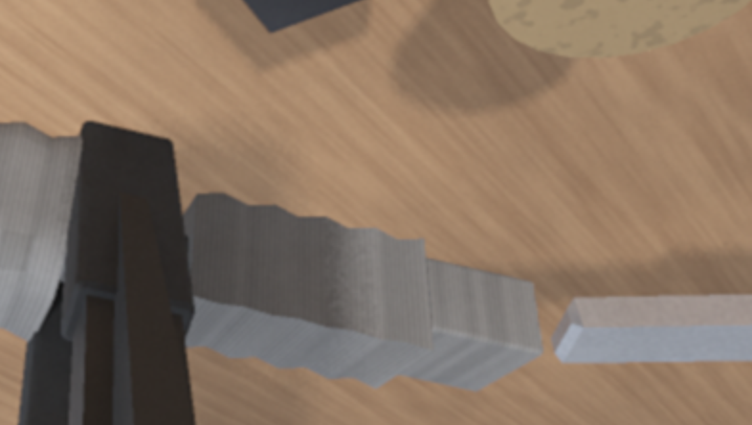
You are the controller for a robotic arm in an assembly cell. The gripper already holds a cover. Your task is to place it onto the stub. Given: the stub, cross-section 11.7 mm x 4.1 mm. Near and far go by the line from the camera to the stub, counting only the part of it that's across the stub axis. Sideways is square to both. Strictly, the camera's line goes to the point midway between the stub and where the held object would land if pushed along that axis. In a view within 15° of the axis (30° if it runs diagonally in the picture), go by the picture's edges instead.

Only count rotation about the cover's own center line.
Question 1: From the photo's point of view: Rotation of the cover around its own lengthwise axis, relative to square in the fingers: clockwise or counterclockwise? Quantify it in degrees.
31 degrees clockwise

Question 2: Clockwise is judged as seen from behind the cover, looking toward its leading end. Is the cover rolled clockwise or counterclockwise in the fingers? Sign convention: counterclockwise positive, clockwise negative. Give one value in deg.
-31
